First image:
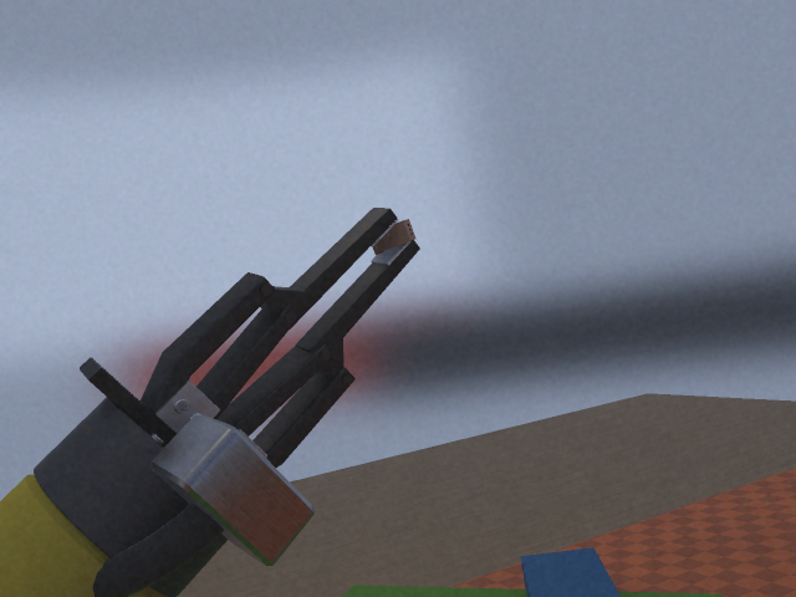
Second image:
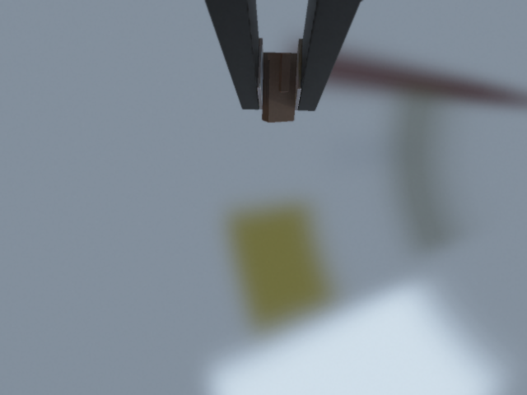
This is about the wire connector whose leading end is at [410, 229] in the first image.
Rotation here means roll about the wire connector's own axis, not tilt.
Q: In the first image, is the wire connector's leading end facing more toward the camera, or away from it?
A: toward
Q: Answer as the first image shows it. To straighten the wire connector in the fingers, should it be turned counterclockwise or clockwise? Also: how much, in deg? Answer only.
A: counterclockwise, 29°
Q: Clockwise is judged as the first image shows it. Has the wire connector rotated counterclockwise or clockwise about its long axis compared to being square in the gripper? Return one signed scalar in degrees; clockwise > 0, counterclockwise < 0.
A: 29
